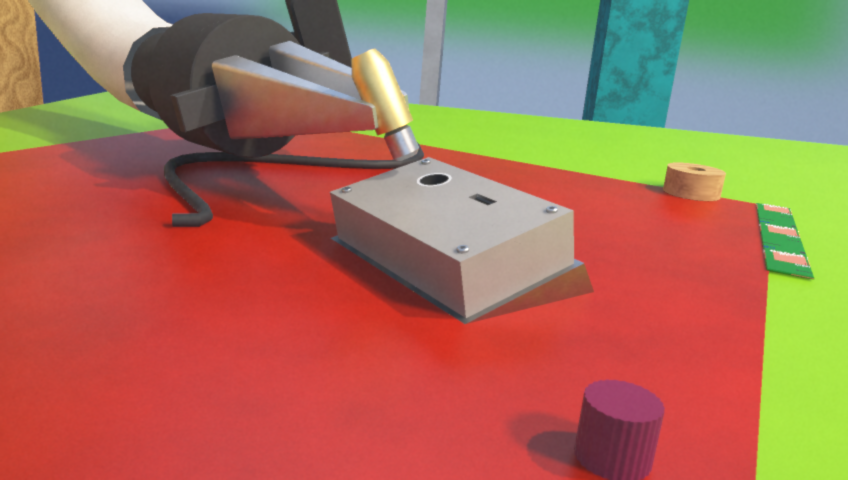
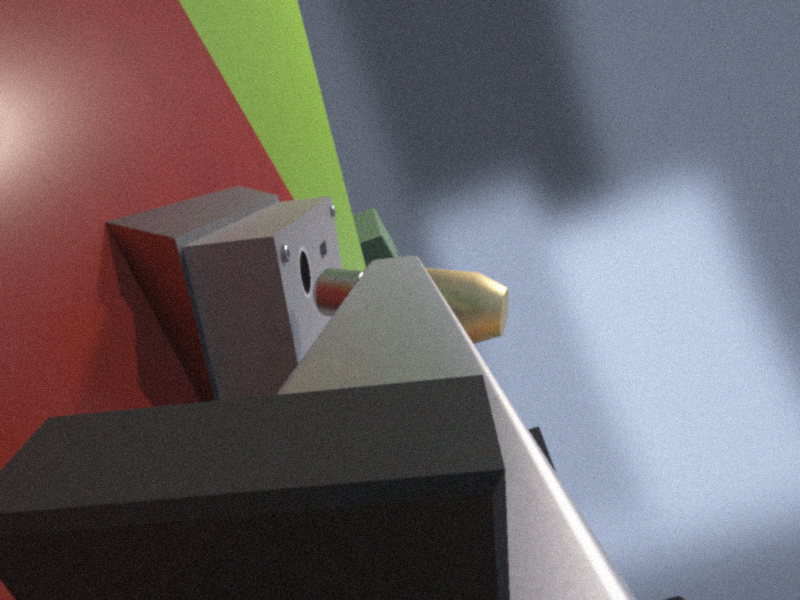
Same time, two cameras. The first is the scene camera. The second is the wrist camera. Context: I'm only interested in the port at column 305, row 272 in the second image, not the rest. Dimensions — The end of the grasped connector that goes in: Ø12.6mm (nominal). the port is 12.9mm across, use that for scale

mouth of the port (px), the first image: x=434, y=179
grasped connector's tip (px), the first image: x=407, y=157
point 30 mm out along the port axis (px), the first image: x=426, y=111
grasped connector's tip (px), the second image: x=321, y=291
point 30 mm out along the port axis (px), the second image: x=407, y=261
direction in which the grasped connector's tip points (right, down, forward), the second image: [-0.94, -0.11, 0.33]
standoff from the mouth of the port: 7.2 mm
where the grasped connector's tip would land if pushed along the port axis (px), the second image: x=294, y=294
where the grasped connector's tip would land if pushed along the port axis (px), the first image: x=409, y=172

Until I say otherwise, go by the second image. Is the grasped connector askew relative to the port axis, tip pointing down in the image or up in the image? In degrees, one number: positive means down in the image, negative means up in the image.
-11

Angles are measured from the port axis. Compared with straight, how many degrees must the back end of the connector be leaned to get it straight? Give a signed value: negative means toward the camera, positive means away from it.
+17°

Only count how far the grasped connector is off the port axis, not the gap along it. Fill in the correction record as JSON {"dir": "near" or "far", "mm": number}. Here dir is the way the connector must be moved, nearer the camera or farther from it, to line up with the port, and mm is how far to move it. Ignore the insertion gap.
{"dir": "far", "mm": 15.1}

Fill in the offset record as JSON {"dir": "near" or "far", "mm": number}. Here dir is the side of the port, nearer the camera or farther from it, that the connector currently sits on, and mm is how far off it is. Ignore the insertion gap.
{"dir": "near", "mm": 15.1}

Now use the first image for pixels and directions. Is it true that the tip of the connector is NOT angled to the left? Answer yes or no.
yes

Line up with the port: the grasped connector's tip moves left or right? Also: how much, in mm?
10.2 mm right
